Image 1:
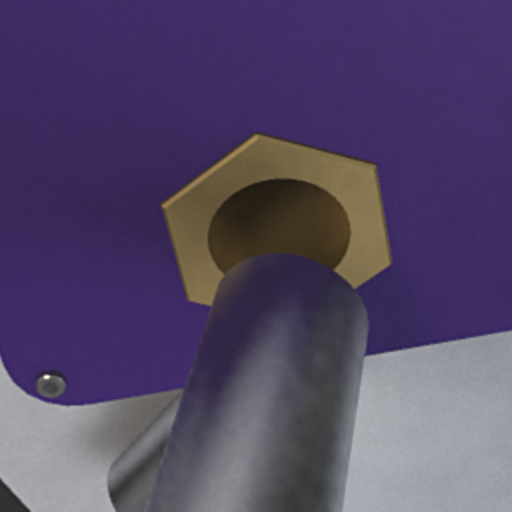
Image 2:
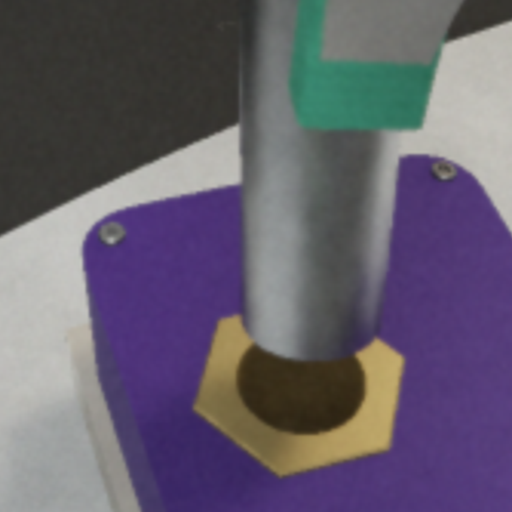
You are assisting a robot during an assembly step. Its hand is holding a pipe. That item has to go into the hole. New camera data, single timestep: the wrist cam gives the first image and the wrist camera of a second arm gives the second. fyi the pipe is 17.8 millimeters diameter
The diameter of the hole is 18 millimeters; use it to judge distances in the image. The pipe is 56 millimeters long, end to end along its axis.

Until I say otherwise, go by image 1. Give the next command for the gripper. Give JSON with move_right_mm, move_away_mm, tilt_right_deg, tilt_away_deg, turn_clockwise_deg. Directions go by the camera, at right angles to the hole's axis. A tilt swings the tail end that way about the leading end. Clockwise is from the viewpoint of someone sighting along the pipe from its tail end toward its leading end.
{"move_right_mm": 0.1, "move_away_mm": 0.0, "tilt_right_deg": 16, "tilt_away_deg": 2, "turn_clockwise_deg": 0}
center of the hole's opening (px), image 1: [279, 237]
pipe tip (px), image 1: [290, 315]
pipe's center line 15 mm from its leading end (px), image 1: [265, 420]
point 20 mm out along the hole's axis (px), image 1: [297, 358]
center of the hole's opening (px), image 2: [301, 379]
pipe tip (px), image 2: [311, 318]
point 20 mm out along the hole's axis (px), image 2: [316, 285]
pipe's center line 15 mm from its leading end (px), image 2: [316, 216]
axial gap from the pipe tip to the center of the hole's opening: 13.5 mm
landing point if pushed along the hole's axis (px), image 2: [301, 379]
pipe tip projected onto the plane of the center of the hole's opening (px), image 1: [278, 237]
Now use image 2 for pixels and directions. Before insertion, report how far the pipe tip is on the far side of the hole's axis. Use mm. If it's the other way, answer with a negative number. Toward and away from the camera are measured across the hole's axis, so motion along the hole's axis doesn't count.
0.1
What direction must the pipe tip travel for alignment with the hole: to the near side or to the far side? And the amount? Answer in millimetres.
0.1 mm to the near side
